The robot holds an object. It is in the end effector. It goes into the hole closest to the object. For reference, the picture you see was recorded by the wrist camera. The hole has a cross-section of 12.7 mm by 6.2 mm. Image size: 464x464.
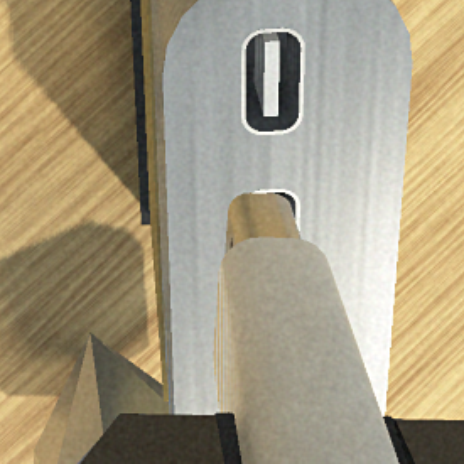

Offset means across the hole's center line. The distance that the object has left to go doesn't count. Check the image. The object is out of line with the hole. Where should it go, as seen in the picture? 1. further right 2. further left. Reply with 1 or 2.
1
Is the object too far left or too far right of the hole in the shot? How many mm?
Left, 6 mm
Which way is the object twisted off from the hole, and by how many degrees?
Clockwise, 5°
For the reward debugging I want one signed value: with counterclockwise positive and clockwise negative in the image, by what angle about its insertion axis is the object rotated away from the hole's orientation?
-5°
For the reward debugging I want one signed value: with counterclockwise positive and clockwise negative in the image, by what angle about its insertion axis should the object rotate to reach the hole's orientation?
5°
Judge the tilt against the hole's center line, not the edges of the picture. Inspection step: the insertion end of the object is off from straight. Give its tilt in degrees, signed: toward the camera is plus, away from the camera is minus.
-6°
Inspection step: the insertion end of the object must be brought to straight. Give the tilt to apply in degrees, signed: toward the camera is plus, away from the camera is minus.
6°
